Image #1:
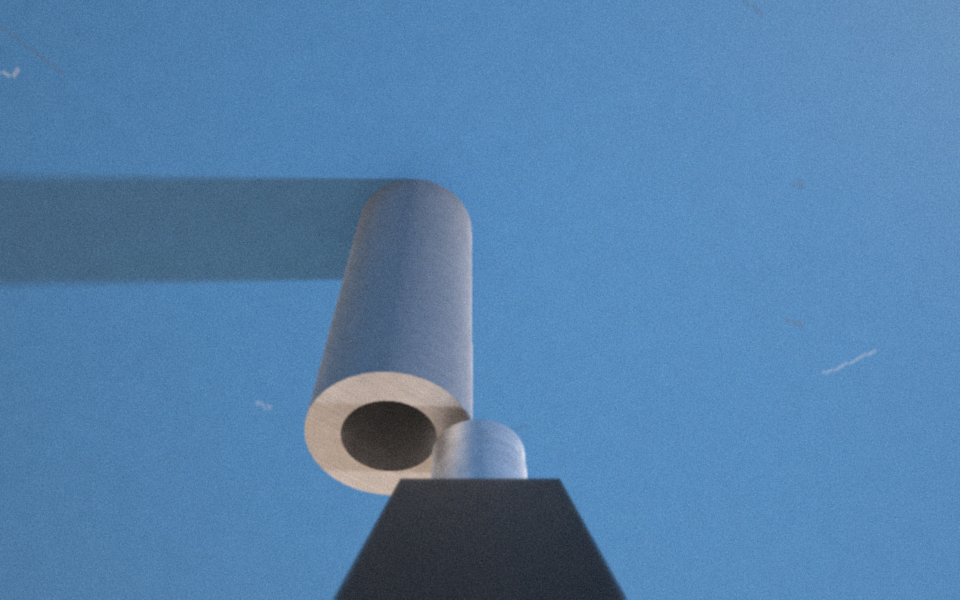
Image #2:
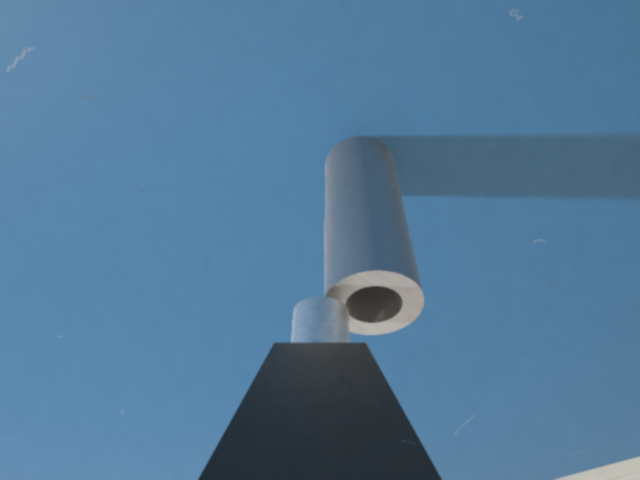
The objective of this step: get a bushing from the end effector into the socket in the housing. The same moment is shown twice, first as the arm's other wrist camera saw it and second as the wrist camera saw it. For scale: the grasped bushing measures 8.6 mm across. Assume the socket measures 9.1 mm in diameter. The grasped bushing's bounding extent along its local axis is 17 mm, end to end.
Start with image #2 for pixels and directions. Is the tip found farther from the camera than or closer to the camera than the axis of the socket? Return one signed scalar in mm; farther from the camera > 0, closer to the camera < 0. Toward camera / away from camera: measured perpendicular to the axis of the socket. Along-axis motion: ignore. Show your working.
Image #2: tip at (321, 312), socket at (373, 305)
Image #1: tip at (478, 456), socket at (388, 437)
Let g be the gap along the axis, d the offset away from image #2's camera, and s the offset to the right in image #2
s ≈ -8.3 mm
In image #2 it looks 0.5 mm out along the axis: 0.77 g + 0.63 d + 0.05 s = 0.5
In image #1 it looks 0.8 mm out along the axis: 0.7 g - 0.7 d + 0.17 s = 0.8
Solving: g = 2.1 mm, d = -1.1 mm
Answer: -1.1

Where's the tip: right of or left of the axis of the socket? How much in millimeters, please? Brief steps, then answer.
Tip at (321, 312), socket at (373, 305)
Gap along the axis ≈ 2.1 mm
Pushed straight in, it lands at (321, 302)
Its miss has a component of 52.5 px left
Scale that way ≈ 6.31 px/mm
Offset = 52.5 / 6.31 = 8.3 mm
Answer: left, 8.3 mm

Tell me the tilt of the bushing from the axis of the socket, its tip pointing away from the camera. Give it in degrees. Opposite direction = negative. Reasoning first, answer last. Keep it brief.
If it were straight, the bushing would be seen about 51° from end-on
It's seen about 56° from end-on
Its tail end leans 56 - 51 = 5° farther from the camera, so its tip points closer to the camera
Answer: -5
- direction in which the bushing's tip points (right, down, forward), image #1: [-0.02, -0.49, 0.87]
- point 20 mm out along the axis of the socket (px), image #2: (387, 430)
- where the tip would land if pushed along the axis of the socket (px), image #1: (477, 440)

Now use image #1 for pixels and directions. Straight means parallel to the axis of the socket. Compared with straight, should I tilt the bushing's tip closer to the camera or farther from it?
Closer to the camera.
